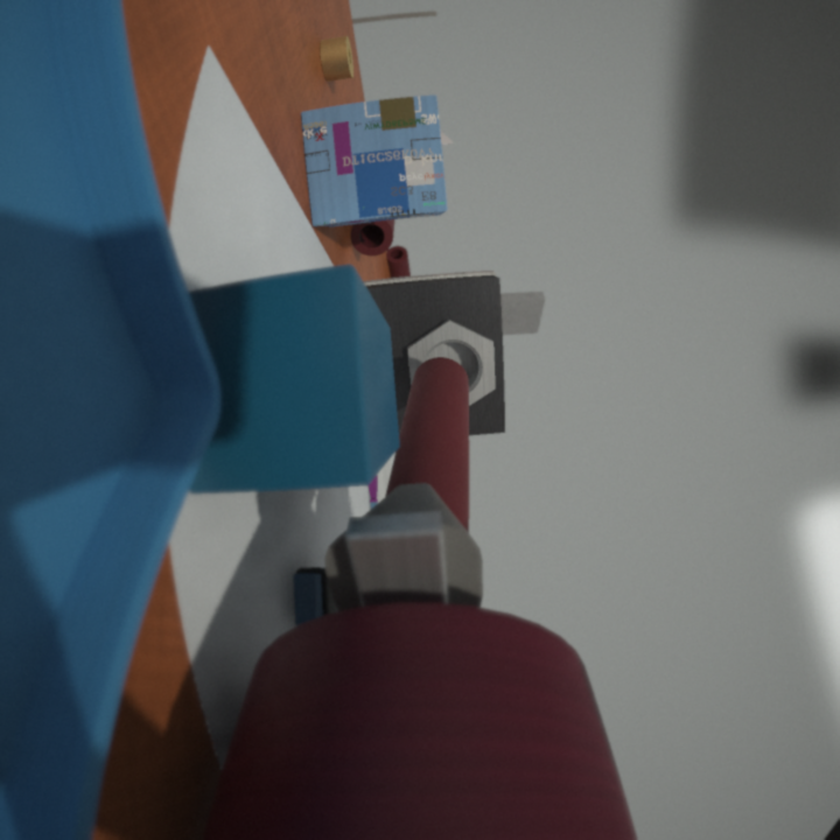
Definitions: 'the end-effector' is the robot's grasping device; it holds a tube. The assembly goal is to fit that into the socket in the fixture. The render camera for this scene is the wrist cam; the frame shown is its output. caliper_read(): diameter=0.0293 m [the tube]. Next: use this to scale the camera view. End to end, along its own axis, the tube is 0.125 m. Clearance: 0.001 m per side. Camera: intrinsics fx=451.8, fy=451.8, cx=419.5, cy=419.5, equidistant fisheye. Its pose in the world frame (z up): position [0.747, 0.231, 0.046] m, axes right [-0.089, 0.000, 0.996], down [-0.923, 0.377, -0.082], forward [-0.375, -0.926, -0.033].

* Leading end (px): (440, 382)
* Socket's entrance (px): (452, 369)
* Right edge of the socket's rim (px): (478, 364)
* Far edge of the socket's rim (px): (457, 394)
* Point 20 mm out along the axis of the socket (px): (454, 379)
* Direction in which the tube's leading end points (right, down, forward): [0.09, -0.50, 0.86]
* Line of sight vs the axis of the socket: 16 deg
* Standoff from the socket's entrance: 24.0 mm
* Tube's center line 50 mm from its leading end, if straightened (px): (445, 418)
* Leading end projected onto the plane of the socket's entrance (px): (438, 370)
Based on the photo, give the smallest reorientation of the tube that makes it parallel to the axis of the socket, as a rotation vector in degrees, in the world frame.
[6, 0, -8]
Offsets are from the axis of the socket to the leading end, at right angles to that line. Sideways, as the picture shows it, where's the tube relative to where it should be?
Too far left
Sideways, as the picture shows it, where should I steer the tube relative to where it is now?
Further right
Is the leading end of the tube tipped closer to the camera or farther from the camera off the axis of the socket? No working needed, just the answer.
Closer
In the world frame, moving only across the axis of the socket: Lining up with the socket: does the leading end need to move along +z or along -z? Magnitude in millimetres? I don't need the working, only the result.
+z, 7.8 mm
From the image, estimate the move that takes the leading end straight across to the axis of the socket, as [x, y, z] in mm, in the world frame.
[0.0, 0.0, 7.8]
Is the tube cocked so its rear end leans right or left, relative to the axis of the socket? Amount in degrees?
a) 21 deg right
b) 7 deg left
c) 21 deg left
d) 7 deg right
b
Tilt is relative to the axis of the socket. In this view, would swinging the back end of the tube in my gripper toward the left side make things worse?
Yes
